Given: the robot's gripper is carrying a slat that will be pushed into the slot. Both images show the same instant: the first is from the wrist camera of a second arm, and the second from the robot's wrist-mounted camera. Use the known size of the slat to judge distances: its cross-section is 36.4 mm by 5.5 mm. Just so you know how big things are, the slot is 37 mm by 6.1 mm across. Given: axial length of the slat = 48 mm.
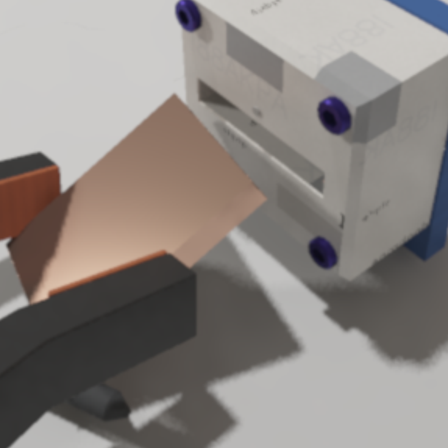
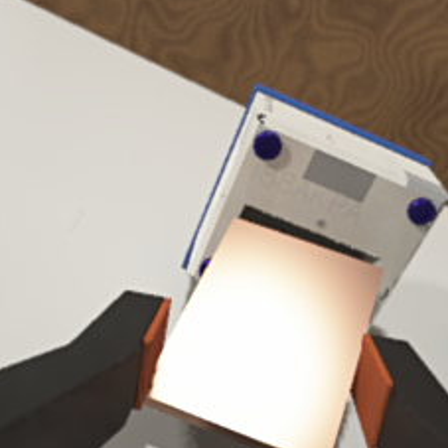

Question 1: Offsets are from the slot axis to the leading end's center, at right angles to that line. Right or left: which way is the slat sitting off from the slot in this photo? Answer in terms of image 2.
left
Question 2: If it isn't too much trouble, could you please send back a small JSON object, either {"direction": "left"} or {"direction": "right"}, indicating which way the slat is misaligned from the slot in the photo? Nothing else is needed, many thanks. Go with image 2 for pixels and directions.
{"direction": "left"}
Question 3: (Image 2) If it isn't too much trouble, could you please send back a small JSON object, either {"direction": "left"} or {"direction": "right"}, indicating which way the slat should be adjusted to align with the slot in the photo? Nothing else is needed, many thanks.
{"direction": "right"}
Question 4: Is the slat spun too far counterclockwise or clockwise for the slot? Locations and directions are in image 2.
Counterclockwise
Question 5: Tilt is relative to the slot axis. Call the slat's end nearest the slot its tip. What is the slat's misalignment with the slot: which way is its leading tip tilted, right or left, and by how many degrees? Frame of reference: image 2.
Right, 22 degrees
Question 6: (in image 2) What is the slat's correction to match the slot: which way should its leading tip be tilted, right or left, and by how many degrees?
Left, 22 degrees
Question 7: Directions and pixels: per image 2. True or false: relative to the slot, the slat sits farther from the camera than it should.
False
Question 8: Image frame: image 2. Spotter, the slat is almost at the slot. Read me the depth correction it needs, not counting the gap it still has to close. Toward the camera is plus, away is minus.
-2.4 mm
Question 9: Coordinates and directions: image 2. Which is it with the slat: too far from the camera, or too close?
Too close to the camera, 2.4 mm.
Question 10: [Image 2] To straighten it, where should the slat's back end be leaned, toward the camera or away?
It should be leaned toward the camera.
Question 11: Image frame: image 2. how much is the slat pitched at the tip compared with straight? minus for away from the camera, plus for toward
+21°
